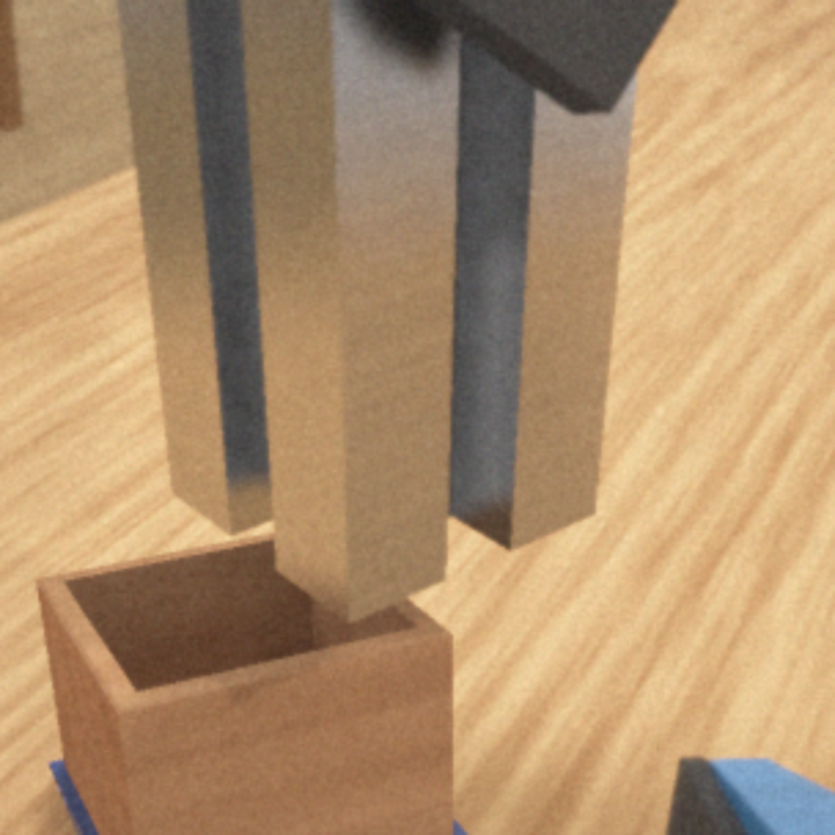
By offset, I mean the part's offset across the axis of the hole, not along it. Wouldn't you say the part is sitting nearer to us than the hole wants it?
Yes
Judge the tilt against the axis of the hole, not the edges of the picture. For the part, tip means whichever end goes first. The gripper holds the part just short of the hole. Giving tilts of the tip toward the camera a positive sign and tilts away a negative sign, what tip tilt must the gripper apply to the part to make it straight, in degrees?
+9°
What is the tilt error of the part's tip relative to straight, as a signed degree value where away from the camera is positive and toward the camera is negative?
+9°
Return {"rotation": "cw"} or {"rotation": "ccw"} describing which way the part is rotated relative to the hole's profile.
{"rotation": "ccw"}
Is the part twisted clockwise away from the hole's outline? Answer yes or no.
No
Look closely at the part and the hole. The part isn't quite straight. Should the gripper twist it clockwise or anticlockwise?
clockwise
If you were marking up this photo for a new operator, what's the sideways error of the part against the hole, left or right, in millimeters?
Right, 15.9 mm
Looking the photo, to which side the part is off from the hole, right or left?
Right
